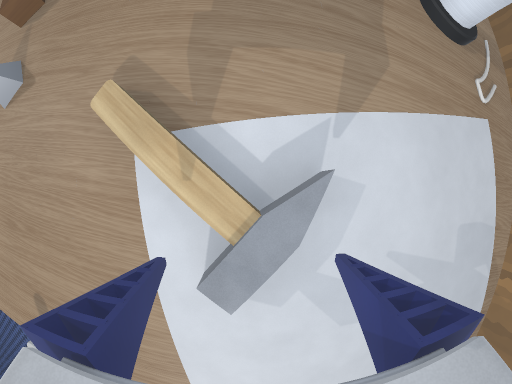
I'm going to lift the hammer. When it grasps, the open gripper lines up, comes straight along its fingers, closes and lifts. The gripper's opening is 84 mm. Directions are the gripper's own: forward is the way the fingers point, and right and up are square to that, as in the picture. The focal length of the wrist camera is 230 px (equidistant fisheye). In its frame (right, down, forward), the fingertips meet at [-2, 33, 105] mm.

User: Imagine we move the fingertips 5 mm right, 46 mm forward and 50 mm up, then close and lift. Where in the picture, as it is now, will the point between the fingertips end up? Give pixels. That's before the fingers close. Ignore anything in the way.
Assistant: [256, 143]

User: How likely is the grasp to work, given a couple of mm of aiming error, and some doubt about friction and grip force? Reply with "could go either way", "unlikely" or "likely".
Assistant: unlikely
